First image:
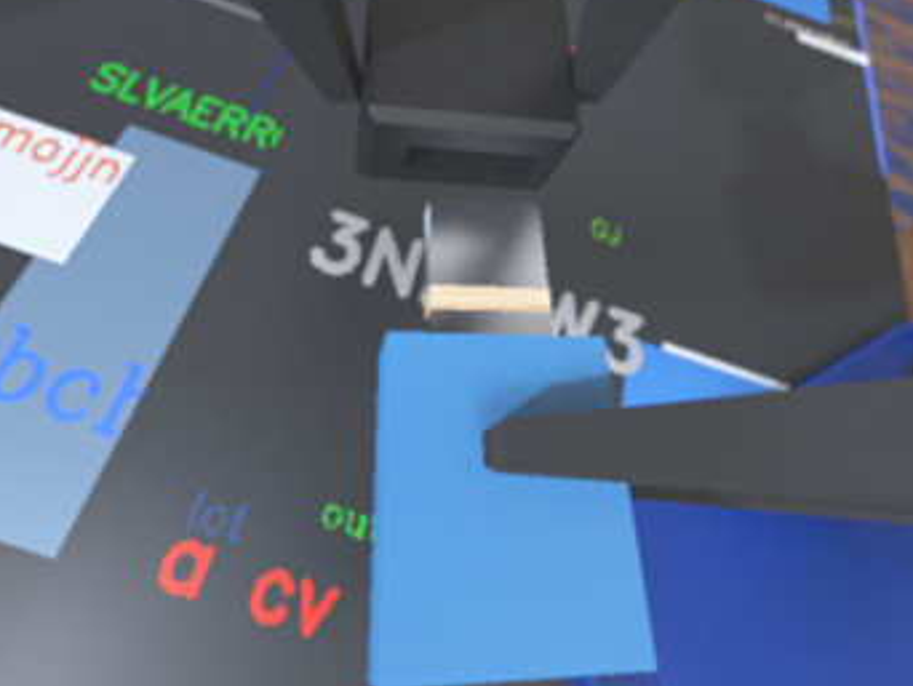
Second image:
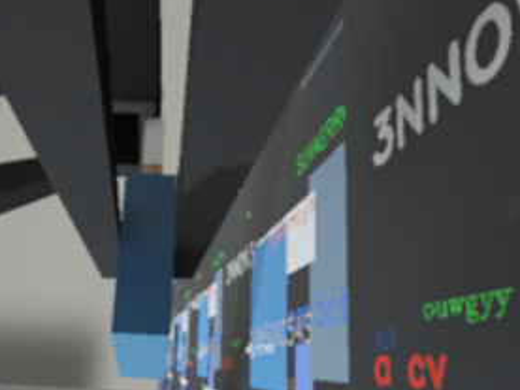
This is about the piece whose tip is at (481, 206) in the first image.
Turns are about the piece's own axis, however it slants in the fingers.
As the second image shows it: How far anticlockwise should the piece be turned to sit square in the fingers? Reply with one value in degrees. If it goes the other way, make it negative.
0
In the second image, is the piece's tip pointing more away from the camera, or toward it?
away
